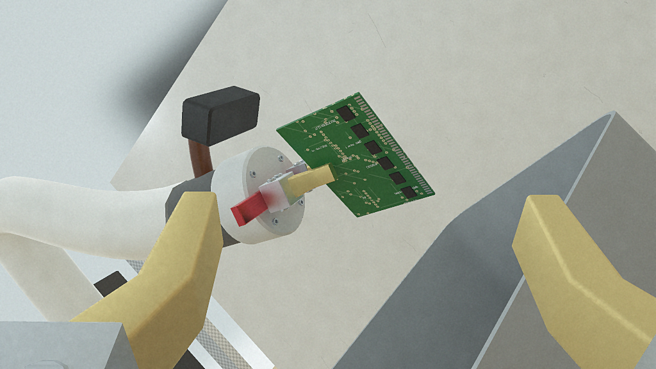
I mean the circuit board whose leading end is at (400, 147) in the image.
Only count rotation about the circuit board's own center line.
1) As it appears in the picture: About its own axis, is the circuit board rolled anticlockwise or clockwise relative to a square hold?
Anticlockwise
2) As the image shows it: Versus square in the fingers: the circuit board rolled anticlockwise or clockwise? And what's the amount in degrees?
30° anticlockwise
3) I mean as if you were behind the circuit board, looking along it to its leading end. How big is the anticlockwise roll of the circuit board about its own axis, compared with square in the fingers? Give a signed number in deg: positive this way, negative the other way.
-30
